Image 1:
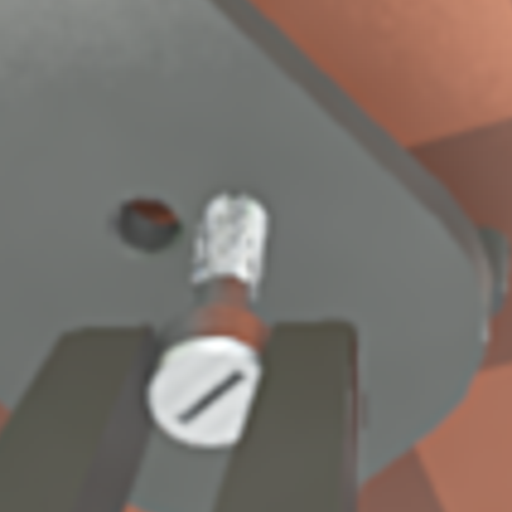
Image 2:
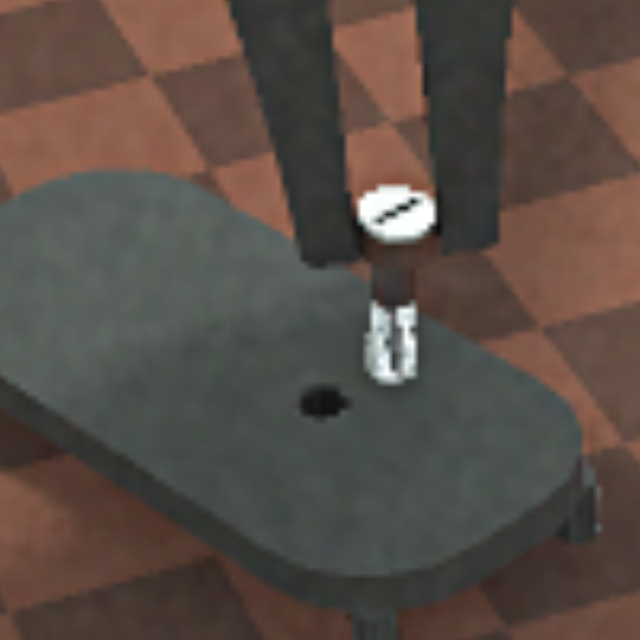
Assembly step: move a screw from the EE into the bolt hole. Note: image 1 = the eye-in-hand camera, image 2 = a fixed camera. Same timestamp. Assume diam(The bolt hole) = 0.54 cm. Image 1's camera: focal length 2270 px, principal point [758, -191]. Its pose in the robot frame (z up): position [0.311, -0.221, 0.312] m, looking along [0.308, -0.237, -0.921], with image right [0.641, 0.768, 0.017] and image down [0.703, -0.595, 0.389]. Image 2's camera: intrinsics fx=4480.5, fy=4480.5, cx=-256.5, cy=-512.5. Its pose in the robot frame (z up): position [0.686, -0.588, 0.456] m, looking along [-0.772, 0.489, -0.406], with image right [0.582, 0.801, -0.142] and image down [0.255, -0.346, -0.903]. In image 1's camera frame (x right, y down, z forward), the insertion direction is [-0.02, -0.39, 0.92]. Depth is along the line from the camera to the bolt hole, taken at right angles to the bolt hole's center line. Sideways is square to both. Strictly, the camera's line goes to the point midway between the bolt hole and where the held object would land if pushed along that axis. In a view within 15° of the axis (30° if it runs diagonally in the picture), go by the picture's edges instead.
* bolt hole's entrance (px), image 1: [145, 228]
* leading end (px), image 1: [233, 219]
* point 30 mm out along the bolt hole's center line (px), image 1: [48, 465]
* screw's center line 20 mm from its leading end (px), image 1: [213, 379]
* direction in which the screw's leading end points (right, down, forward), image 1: [-0.13, -0.43, 0.89]
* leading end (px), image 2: [389, 370]
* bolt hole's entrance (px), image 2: [322, 400]
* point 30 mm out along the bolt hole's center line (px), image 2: [298, 175]
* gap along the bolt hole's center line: 1.9 mm
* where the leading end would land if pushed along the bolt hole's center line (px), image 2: [391, 384]
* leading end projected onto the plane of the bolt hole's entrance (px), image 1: [237, 206]
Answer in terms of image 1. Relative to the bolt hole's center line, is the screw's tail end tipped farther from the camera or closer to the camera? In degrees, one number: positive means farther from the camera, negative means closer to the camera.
0
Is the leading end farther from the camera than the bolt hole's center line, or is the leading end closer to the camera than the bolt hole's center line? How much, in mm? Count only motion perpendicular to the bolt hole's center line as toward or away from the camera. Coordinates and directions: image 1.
closer, 4.9 mm
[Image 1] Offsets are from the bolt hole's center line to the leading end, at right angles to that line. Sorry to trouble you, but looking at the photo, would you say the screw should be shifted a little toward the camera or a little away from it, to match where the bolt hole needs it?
away
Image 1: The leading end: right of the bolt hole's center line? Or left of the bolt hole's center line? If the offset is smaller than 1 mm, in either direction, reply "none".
right
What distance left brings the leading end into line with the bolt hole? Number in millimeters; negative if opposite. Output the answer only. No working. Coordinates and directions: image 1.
6.4
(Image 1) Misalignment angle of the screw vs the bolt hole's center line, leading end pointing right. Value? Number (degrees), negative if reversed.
-7
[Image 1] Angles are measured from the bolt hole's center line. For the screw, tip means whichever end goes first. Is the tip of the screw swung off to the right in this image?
No.
